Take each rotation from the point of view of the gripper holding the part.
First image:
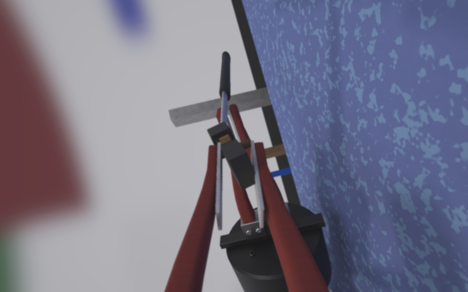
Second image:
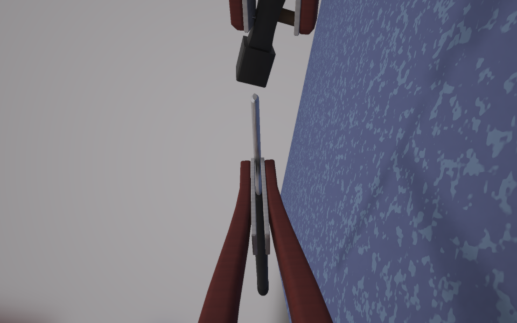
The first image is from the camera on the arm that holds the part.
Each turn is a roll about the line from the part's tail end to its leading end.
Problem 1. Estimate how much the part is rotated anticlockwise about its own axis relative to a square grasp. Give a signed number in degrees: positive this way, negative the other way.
18
